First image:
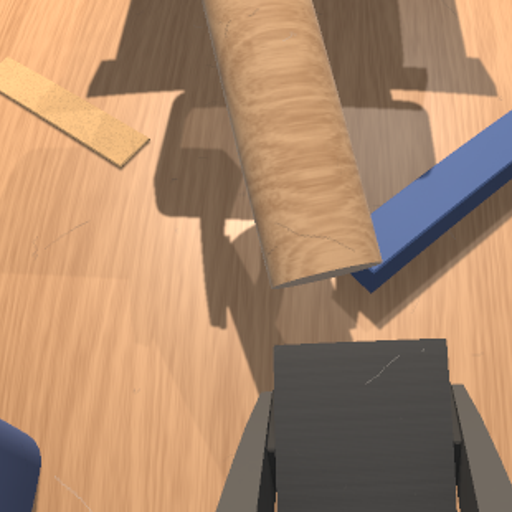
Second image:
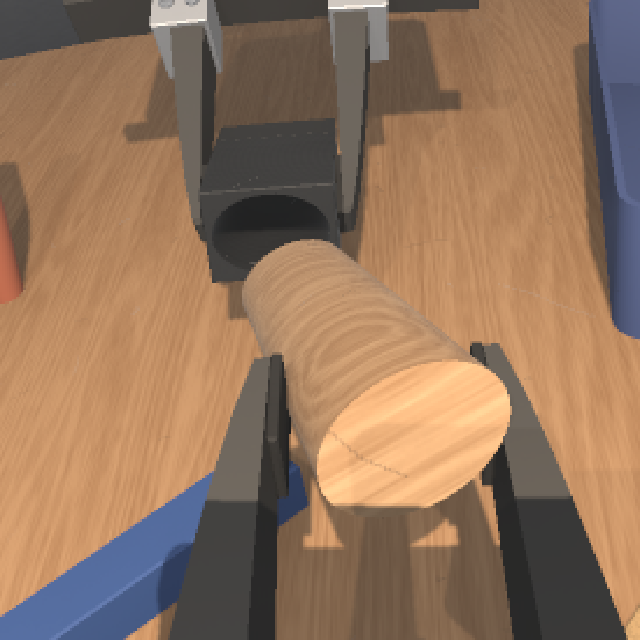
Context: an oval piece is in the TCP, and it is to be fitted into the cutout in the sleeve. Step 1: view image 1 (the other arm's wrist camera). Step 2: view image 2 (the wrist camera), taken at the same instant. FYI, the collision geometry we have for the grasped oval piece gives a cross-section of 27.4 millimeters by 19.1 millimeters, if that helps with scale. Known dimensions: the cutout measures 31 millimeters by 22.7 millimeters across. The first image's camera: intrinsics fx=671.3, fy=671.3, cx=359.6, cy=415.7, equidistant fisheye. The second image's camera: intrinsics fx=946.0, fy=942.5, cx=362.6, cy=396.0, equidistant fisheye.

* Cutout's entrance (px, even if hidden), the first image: (360, 356)
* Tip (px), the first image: (327, 275)
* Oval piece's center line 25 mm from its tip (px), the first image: (301, 173)
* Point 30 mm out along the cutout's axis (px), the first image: (355, 231)
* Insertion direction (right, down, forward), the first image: [0.04, 0.99, -0.16]
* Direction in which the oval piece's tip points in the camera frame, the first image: [0.25, 0.96, 0.13]
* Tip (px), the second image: (294, 283)
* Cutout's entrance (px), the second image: (270, 234)
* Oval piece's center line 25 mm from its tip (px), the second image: (310, 304)
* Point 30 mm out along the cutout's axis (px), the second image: (262, 289)
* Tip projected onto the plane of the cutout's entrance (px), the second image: (298, 245)
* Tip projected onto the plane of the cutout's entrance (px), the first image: (330, 362)
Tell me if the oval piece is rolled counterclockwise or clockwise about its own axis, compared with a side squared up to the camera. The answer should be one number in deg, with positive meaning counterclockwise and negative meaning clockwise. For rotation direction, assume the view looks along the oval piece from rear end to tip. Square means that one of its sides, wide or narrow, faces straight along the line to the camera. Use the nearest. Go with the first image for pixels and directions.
22
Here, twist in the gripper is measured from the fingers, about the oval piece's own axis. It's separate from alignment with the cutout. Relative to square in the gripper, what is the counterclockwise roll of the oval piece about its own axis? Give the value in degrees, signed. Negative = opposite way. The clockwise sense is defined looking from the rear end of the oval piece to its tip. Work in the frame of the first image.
23
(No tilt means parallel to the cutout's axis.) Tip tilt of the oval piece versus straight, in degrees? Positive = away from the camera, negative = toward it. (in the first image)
+17°
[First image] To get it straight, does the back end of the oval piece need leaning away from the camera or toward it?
Away from the camera
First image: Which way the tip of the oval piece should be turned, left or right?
It should be turned to the left.
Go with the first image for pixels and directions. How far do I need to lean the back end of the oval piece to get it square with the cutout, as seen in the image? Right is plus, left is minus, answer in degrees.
12°
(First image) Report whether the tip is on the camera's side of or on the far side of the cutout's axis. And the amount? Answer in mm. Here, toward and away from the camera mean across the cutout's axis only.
3.8 mm to the far side
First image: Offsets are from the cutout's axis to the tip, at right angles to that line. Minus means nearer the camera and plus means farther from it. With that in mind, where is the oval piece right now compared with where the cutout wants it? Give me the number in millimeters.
+3.8 mm
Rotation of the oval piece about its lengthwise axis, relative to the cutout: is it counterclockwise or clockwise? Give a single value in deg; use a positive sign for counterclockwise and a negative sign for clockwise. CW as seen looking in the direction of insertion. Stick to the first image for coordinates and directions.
22
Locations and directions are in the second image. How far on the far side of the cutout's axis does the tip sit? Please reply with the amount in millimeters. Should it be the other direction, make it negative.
2.2
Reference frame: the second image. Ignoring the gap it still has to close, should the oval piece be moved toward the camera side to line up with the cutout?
Yes
